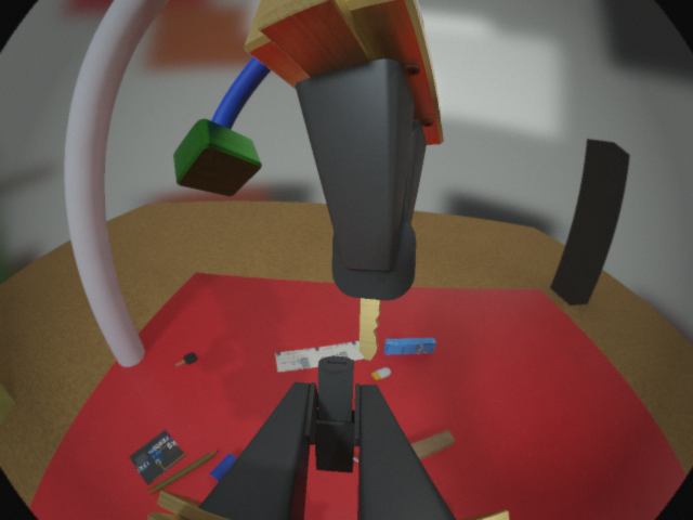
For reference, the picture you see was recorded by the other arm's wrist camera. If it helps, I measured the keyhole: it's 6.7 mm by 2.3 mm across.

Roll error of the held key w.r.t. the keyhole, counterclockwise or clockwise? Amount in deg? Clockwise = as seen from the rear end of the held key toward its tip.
clockwise, 20°
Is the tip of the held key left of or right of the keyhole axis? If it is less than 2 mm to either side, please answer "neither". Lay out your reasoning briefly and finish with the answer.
Tip at [368, 358], keyhole at [336, 362]
Gap along the axis ≈ 1.8 mm
Pushed straight in, it lands at [368, 363]
Its miss has a component of 32.2 px right
Scale that way ≈ 2.95 px/mm
Offset = 32.2 / 2.95 = 10.9 mm
So: right
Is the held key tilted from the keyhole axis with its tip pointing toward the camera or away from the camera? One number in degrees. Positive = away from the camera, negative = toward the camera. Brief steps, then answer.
If it were straight, the held key would be seen about 68° from end-on
It's seen about 65° from end-on
Its rear end leans 68 - 65 = 3° toward the camera, so its tip points away from the camera
So: 3
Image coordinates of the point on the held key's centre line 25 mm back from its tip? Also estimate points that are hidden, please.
[371, 286]
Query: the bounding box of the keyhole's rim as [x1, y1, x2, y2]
[326, 360, 346, 364]
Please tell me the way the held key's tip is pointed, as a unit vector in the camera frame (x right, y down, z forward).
[-0.02, 1.00, 0.05]
